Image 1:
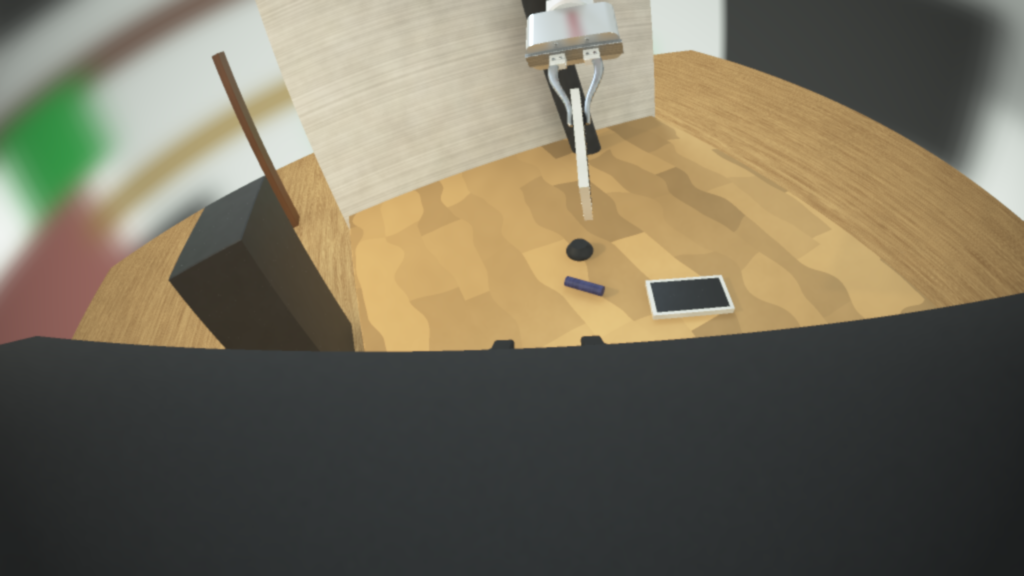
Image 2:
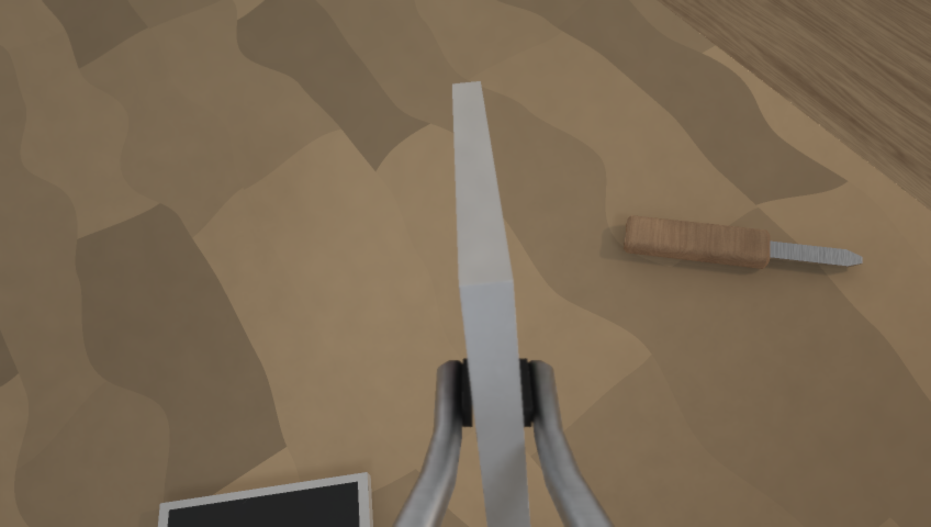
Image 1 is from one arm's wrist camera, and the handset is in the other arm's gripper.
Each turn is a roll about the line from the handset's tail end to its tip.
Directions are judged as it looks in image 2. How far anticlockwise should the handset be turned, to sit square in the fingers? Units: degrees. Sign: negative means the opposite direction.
-5
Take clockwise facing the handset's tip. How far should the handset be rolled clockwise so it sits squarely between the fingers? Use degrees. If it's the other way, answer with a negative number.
-5
